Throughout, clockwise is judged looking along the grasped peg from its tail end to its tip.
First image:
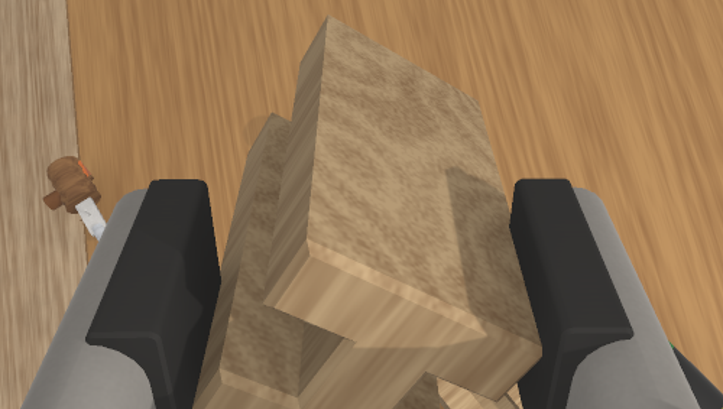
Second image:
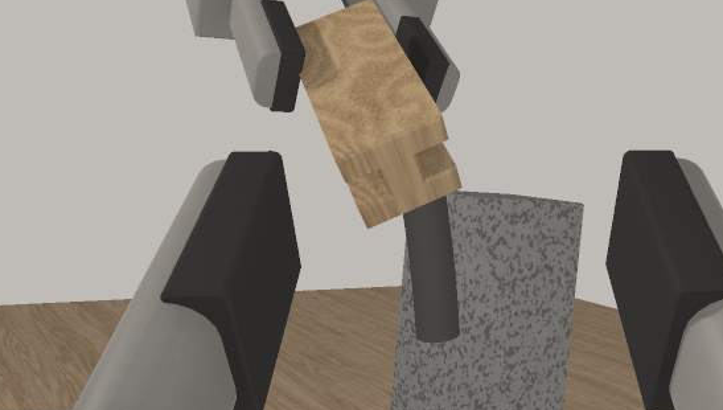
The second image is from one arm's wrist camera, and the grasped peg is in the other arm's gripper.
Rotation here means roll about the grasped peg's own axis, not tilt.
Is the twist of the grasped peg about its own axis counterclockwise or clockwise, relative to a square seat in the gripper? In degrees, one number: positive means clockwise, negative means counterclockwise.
31
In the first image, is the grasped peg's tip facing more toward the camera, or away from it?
away
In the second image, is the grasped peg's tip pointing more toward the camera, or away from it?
toward
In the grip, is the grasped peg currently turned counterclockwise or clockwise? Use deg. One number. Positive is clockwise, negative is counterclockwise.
31
